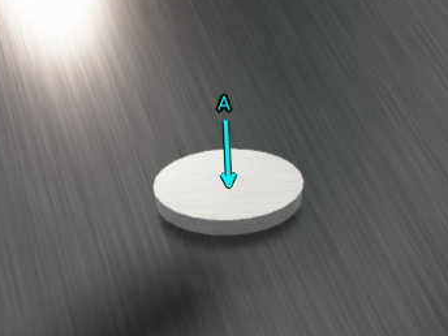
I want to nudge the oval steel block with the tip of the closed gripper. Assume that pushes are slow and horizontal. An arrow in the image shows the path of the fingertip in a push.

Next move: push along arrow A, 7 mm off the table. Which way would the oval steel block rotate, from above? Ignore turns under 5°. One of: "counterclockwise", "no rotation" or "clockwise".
no rotation
